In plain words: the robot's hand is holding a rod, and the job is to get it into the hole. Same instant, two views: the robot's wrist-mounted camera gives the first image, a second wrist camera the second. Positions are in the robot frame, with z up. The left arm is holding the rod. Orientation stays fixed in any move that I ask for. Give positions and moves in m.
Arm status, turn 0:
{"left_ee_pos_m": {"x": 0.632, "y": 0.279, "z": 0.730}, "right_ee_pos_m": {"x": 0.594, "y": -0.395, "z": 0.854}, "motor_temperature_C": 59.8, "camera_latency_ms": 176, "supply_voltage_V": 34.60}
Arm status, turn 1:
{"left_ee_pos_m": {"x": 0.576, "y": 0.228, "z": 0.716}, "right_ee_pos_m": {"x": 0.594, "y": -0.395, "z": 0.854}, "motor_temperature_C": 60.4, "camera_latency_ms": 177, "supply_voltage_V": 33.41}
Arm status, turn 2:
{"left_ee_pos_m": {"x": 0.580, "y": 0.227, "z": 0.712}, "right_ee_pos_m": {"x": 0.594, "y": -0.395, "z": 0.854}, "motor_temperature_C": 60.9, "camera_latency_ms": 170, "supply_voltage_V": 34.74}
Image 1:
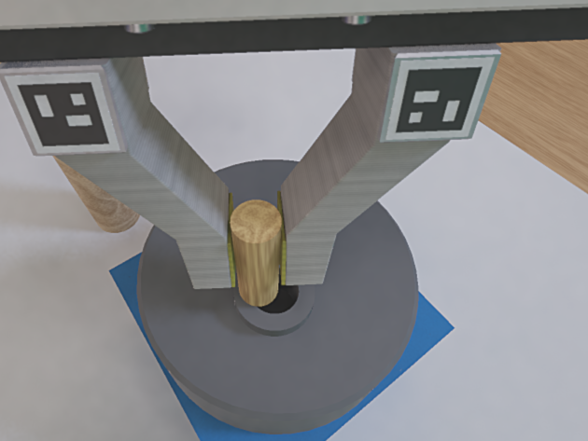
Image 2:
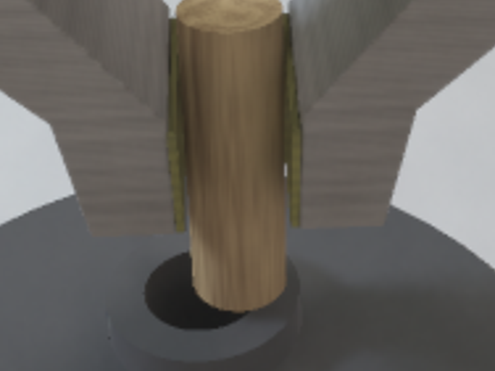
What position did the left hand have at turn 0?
{"x": 0.632, "y": 0.279, "z": 0.730}
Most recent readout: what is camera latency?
170 ms
